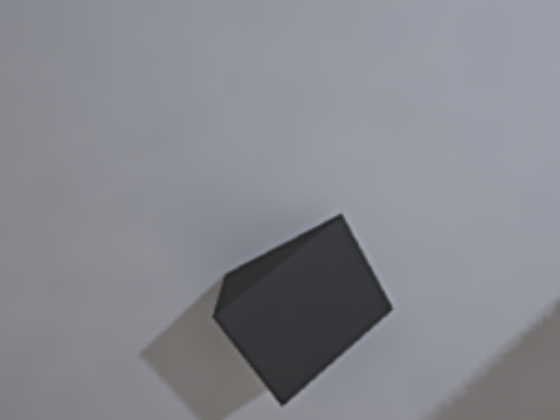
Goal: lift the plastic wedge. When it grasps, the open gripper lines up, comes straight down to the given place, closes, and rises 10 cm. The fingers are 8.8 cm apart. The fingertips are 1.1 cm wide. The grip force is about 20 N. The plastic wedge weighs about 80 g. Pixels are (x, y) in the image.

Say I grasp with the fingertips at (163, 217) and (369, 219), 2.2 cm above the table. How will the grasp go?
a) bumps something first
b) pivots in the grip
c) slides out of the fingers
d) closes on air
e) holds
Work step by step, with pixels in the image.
Way in: clear.
Between the pads: nothing. They close 1.6 cm to the side of it.
Answer: d
